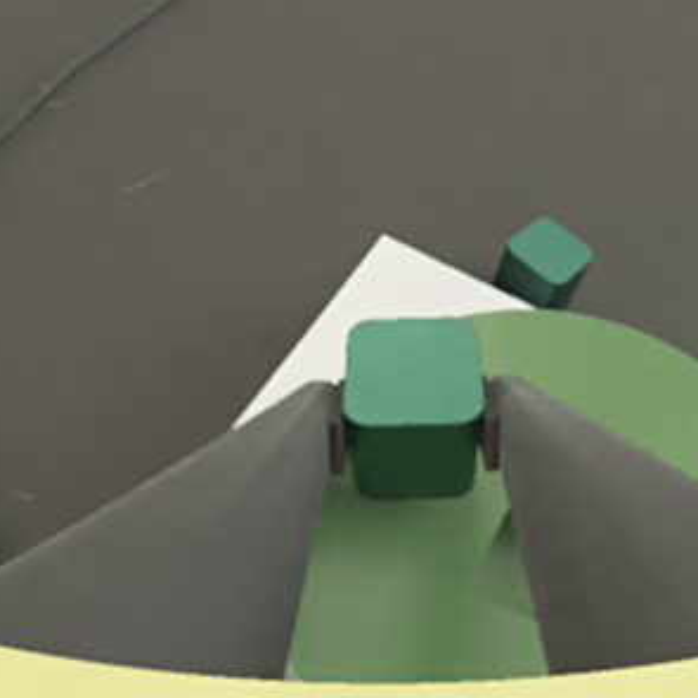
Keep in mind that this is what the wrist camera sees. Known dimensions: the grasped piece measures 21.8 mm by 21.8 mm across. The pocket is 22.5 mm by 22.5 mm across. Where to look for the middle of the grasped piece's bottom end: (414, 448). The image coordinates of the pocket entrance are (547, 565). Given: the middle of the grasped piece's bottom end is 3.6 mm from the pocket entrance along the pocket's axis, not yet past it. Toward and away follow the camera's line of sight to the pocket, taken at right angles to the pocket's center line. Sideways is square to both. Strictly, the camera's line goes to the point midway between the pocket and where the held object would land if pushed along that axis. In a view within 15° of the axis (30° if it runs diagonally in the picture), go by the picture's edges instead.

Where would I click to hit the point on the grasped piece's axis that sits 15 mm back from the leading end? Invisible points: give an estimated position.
(413, 403)
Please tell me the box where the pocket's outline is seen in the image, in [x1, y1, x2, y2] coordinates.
[467, 491, 620, 641]
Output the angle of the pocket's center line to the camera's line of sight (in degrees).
28
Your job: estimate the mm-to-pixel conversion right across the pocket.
5.4
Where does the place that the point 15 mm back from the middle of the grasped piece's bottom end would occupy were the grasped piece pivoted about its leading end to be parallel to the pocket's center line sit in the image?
(431, 407)
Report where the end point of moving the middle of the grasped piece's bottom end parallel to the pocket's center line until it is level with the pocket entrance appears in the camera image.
(410, 457)
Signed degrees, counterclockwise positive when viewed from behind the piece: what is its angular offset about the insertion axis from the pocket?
+27
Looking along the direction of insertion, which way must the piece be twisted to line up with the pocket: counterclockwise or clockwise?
clockwise
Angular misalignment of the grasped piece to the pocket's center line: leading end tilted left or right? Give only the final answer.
Right
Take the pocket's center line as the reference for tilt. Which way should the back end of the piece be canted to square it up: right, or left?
It should be canted right.
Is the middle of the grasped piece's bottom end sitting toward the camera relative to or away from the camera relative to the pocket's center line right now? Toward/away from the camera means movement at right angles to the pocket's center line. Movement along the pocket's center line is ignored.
Away
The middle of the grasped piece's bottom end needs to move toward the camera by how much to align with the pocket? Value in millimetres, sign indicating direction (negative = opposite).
4.9
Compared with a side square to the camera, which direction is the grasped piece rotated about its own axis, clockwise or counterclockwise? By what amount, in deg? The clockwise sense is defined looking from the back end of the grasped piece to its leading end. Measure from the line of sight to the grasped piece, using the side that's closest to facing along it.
0°
